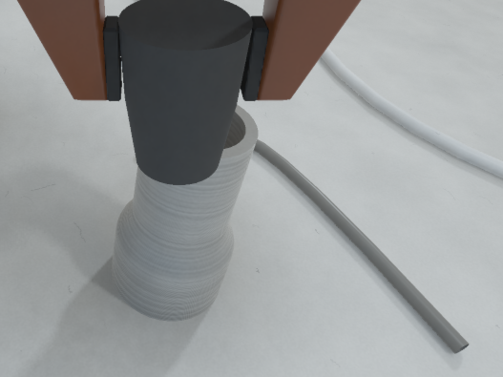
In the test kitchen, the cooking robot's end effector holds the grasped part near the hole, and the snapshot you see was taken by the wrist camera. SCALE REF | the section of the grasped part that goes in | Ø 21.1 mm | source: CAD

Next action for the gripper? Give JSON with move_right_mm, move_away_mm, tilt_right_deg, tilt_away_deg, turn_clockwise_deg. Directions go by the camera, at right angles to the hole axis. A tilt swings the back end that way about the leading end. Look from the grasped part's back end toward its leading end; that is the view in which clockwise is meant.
{"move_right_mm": 3.5, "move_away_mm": 19.7, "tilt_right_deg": 7, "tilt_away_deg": 1, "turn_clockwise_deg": 0}
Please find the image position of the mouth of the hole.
[201, 121]
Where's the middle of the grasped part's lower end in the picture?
[177, 156]
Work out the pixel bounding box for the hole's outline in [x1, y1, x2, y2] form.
[157, 97, 245, 149]
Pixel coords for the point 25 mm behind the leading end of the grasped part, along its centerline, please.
[183, 45]
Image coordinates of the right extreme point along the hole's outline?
[245, 131]
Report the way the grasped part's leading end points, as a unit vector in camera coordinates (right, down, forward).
[0.00, 0.75, 0.67]
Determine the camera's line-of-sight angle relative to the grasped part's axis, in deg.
51°
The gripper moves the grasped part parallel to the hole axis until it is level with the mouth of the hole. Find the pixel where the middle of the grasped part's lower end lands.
[175, 169]
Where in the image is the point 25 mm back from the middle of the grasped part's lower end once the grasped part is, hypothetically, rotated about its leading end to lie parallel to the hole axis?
[200, 46]
